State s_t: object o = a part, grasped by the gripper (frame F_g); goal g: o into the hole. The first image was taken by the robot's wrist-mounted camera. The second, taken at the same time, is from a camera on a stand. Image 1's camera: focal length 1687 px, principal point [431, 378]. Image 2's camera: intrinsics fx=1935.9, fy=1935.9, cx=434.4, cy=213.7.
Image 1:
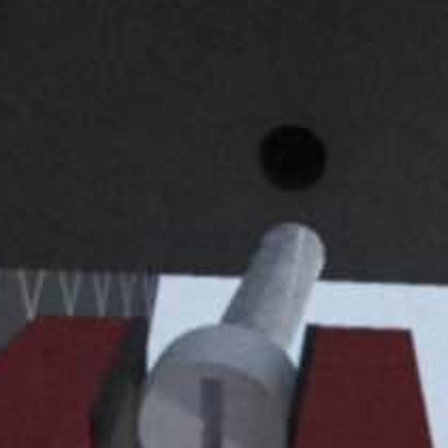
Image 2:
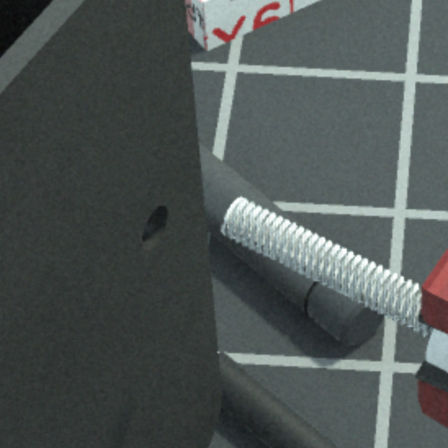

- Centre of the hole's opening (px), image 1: [291, 158]
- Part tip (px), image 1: [292, 253]
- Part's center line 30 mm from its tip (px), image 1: [235, 379]
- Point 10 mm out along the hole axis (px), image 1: [283, 193]
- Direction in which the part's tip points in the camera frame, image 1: [0.06, -0.38, 0.92]
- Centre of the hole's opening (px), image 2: [154, 227]
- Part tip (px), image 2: [232, 215]
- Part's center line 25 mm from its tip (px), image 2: [391, 295]
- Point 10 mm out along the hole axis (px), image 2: [218, 254]
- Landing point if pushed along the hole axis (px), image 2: [178, 194]
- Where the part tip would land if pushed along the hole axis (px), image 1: [298, 221]
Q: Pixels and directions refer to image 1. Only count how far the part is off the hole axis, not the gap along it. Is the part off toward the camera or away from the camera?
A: away from the camera
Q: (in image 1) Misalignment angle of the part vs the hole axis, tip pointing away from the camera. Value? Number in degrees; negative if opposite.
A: 2
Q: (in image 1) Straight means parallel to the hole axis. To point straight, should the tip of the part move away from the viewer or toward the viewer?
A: toward
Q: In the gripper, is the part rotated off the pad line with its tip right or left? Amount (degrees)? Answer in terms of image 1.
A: Right, 4 degrees
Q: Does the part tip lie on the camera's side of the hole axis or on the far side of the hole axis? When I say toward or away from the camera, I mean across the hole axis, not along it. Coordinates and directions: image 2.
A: Far side
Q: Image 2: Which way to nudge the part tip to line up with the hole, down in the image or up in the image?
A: Down
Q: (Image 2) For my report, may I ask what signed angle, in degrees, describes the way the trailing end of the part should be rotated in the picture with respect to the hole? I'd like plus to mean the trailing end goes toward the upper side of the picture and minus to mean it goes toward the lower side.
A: +4°
